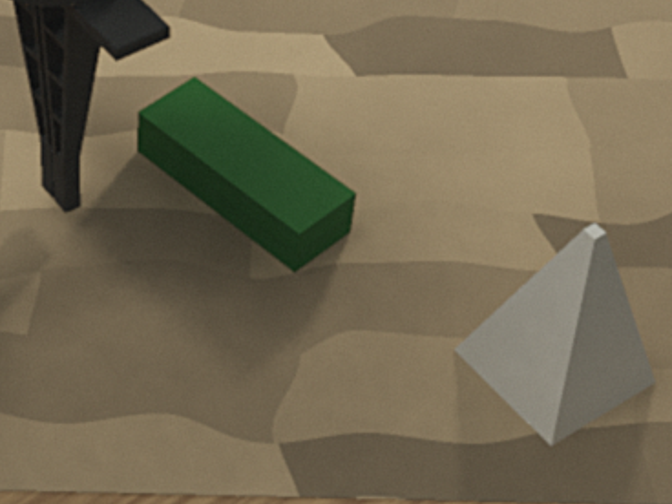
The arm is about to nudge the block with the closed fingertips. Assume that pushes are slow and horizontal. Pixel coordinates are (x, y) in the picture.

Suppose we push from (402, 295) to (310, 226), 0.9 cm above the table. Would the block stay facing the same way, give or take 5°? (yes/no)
yes
